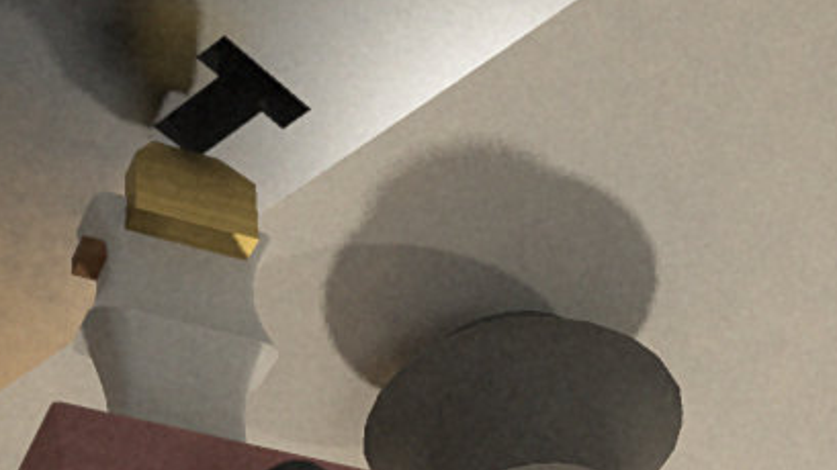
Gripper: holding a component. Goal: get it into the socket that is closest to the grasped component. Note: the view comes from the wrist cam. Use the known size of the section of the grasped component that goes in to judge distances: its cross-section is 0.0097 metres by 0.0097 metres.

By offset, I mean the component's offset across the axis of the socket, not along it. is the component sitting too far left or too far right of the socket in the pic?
too far left

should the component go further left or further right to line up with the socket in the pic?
further right

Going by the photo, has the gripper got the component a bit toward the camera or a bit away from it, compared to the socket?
A bit away from the camera, 3.5 mm.

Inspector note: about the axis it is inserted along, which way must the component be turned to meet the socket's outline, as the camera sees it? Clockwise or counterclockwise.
clockwise
